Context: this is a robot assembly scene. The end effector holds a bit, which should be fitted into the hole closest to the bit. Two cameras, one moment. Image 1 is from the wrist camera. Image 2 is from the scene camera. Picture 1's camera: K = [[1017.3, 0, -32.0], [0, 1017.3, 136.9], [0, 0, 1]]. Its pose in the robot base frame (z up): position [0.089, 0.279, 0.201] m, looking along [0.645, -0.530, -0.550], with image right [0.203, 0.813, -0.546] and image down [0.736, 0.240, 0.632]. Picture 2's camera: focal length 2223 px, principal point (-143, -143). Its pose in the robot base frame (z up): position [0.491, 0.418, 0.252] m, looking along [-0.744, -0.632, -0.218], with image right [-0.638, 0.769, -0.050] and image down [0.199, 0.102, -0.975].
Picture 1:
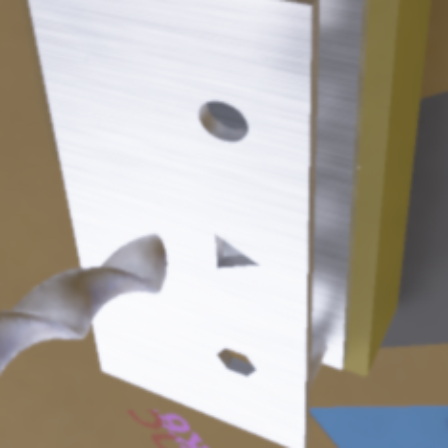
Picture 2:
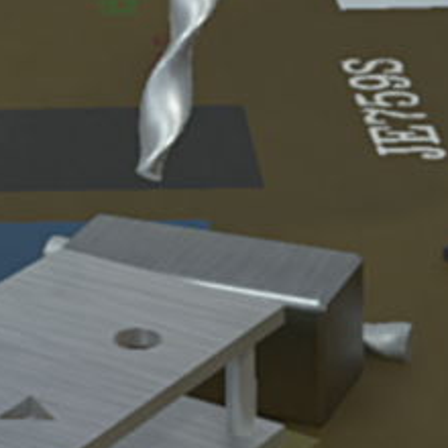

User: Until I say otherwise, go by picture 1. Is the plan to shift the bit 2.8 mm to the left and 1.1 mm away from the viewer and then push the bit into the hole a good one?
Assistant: No. Tilt the bit's tail end 15° to the right and 29° away from the viewer, pivoting on its leading end. Then make that move, and slide it straight in.
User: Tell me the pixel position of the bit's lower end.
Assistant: (156, 261)
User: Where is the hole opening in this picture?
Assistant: (222, 121)
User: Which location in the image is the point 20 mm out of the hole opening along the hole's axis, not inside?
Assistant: (167, 206)
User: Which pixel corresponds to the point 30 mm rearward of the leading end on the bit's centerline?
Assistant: (40, 321)
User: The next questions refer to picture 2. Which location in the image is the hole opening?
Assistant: (137, 338)
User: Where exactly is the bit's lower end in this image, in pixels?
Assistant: (148, 175)
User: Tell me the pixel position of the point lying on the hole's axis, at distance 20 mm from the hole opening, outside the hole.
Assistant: (134, 227)
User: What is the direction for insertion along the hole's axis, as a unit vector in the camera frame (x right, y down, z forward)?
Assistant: [0.05, 0.97, 0.22]
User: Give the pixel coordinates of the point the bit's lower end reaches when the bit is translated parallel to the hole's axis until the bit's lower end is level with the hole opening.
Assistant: (152, 343)
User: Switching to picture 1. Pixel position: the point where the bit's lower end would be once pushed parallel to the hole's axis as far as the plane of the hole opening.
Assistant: (241, 127)
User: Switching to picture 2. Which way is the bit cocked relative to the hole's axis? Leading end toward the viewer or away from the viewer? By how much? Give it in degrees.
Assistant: toward, 29°
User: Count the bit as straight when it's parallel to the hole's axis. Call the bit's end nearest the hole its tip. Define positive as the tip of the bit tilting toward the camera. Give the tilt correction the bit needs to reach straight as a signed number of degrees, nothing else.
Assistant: -29
